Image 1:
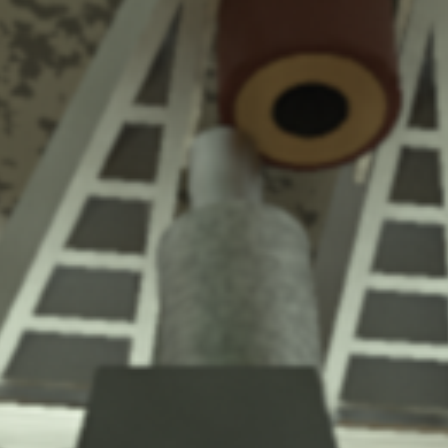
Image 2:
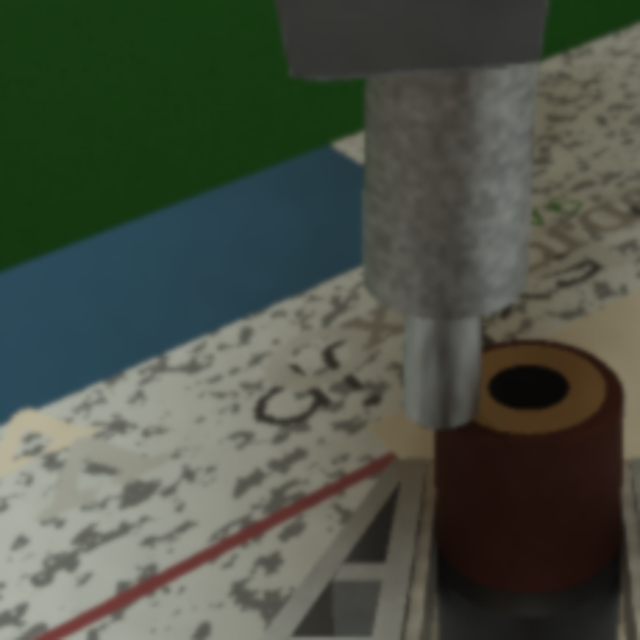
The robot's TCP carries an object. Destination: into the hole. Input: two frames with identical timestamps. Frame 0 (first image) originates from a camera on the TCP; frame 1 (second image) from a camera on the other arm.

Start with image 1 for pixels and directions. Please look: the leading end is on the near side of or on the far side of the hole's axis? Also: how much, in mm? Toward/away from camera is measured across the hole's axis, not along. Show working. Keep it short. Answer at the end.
Image 1: leading end at (222, 145), hole at (310, 110)
Image 2: leading end at (441, 414), hole at (528, 387)
Let g be the gap along the axis, d the offset away from image 1's camera, and s the offset to the right in image 1
s ≈ -6.9 mm
In image 1 it looks 2.1 mm out along the axis: 0.69 g + 0.72 d + 0.02 s = 2.1
In image 2 it looks -1.8 mm out along the axis: 0.84 g - 0.53 d + 0.11 s = -1.8
Solving: g = 0.4 mm, d = 2.7 mm
Answer: far side, 2.7 mm
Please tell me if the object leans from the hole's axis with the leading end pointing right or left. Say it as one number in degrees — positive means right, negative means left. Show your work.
Leading end at (222, 145)
20 mm back along its center line: (240, 347)
If it were straight, that would be at (228, 344)
The difference has a component of 11.5 px right
At about 14.04 px/mm, that's 11.5 / 14.04 = 0.8 mm
Its rear end leans asin(0.8 / 20) = 2° that way, so its leading end points left
Answer: -2
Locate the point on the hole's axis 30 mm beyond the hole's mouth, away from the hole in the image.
(333, 423)
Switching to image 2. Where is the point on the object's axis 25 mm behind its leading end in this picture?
(451, 86)
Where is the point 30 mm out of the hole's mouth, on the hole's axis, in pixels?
(528, 0)
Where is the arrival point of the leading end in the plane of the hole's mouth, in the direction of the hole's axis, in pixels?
(441, 419)
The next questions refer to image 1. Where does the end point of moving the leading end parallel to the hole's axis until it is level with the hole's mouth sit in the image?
(222, 141)
